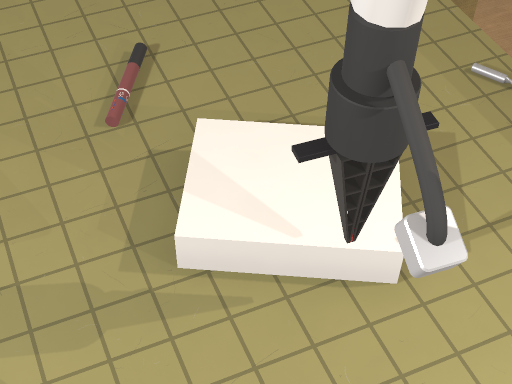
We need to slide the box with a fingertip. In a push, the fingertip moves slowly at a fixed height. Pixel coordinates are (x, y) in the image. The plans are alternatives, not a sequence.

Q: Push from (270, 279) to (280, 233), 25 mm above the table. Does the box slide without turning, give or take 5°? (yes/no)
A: yes

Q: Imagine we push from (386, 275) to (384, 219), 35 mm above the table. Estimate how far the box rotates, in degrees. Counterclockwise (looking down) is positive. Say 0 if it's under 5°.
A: 18

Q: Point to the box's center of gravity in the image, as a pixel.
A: (291, 196)
